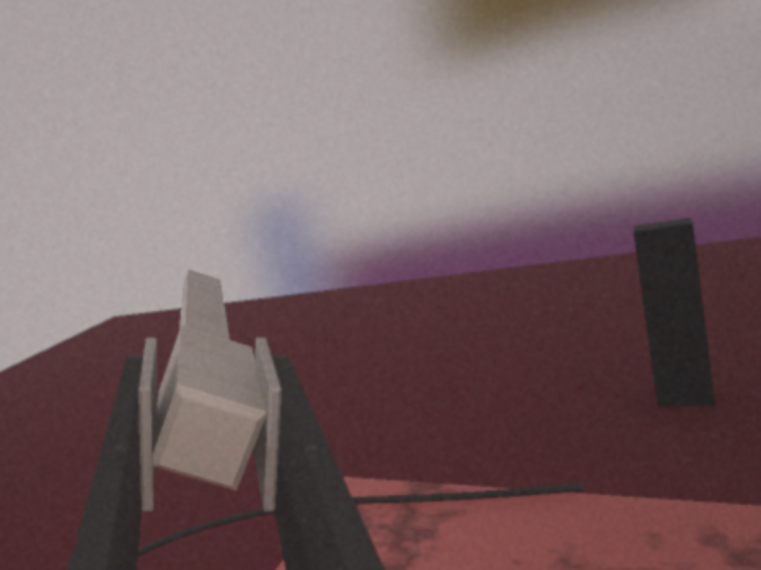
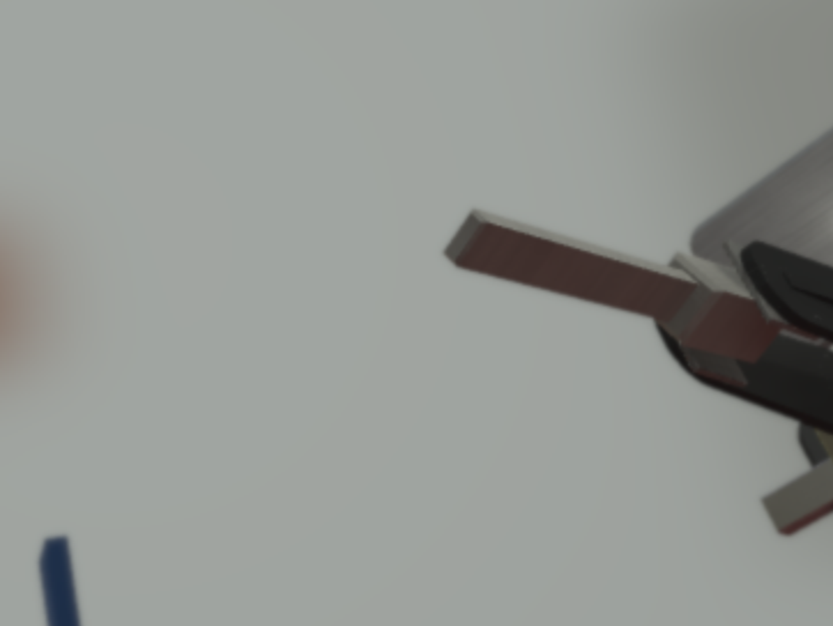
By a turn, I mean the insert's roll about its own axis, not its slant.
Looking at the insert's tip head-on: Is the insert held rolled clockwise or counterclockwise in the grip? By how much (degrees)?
counterclockwise, 18°

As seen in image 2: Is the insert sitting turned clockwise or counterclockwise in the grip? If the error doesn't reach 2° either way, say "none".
counterclockwise

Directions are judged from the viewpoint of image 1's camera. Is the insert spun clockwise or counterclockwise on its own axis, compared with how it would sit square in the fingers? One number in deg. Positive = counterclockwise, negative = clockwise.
-18

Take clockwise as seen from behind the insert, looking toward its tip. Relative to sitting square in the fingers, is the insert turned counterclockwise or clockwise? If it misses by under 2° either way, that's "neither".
clockwise

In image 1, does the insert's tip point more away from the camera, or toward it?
away
